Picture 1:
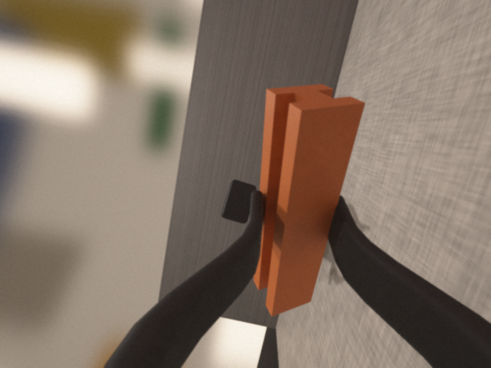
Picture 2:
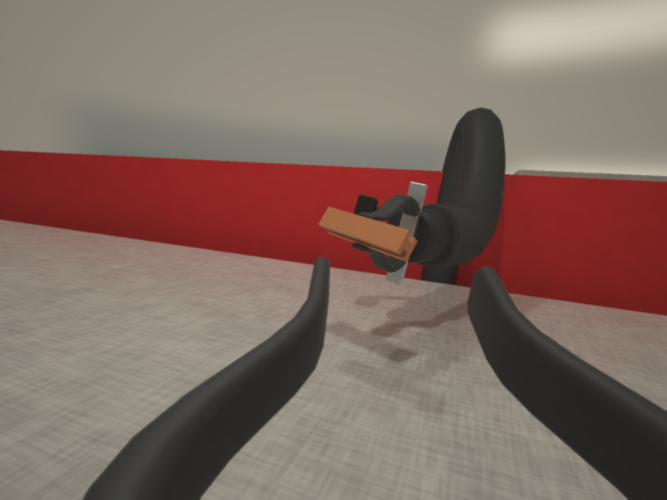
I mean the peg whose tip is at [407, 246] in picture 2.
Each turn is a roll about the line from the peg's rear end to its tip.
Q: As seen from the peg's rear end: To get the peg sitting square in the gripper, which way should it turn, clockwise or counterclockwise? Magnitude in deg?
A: 25 deg clockwise
